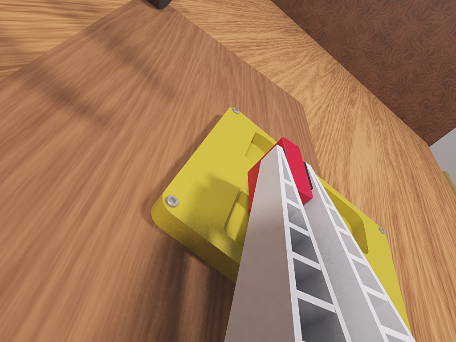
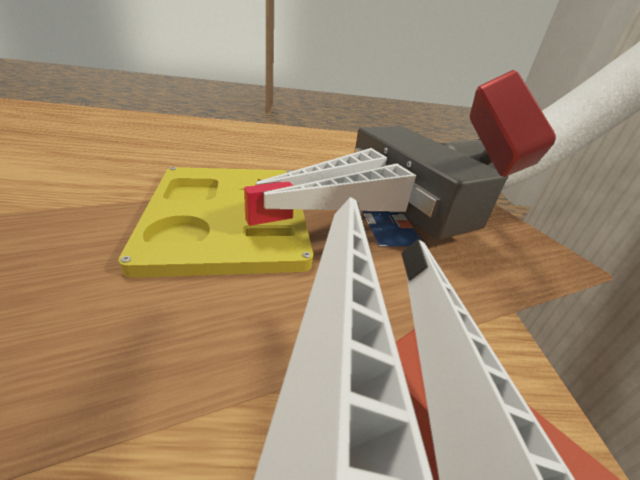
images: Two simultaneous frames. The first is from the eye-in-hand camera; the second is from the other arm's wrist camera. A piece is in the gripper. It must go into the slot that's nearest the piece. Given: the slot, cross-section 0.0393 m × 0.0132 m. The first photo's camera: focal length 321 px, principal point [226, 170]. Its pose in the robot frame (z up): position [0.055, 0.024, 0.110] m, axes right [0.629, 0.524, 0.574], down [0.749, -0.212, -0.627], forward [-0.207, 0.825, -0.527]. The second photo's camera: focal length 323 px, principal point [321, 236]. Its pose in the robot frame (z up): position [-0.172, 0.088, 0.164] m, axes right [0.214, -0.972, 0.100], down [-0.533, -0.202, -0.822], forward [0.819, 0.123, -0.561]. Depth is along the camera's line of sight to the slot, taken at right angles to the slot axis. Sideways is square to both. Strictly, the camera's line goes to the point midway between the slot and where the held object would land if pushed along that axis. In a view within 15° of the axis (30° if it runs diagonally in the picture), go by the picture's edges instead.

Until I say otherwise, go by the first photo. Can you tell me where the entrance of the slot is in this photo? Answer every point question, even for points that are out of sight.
[245, 214]
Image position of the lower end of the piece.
[257, 200]
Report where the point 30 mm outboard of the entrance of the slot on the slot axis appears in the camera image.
[282, 180]
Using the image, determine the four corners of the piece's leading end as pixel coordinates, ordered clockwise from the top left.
[247, 171], [263, 180], [269, 233], [251, 223]
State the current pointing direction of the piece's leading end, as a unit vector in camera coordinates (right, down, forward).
[-0.58, 0.62, 0.52]
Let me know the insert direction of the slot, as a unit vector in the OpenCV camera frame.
[-0.57, 0.63, 0.53]
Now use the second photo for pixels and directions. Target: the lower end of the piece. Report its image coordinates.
[269, 218]
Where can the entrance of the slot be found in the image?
[269, 230]
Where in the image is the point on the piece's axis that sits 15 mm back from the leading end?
[269, 202]
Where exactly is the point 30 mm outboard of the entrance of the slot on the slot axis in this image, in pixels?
[269, 198]
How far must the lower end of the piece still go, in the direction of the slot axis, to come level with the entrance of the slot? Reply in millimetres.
12 mm
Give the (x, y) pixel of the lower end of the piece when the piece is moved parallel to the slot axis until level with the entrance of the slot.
[269, 231]
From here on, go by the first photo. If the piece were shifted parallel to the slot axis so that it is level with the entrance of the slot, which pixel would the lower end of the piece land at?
[243, 213]
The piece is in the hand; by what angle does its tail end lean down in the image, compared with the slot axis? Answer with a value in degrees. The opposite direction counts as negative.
1
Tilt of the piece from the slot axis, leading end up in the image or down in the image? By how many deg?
1 degree up
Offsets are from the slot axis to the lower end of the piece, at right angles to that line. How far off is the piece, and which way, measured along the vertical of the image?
1 mm toward the top
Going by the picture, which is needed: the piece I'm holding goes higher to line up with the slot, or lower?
lower
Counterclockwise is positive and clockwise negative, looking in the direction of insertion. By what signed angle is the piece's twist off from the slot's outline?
+18°
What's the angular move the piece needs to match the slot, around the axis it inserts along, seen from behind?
18 degrees clockwise
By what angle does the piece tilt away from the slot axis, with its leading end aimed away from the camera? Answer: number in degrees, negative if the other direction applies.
0
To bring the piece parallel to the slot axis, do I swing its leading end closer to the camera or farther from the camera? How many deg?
0 degrees
